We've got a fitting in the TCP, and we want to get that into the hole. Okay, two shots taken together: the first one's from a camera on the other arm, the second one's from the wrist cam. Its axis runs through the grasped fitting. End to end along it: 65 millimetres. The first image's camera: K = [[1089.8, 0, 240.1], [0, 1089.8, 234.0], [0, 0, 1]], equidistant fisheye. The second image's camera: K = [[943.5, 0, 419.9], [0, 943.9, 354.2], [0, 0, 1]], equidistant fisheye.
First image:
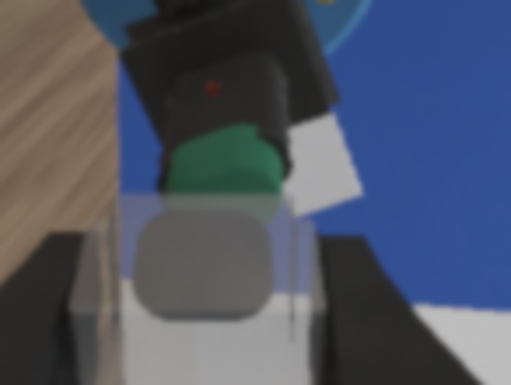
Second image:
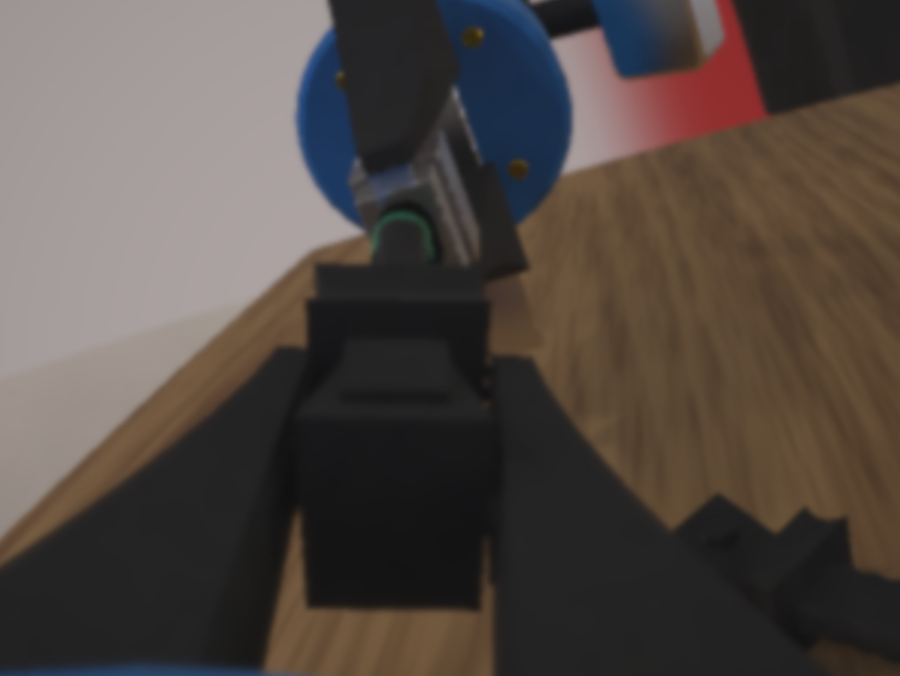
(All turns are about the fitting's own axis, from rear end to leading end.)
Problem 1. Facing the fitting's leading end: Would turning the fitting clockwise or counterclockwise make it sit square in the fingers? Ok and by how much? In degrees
0 degrees
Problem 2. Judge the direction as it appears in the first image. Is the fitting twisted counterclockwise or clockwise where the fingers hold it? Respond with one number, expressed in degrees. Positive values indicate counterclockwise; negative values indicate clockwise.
0
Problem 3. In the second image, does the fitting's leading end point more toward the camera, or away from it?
Away
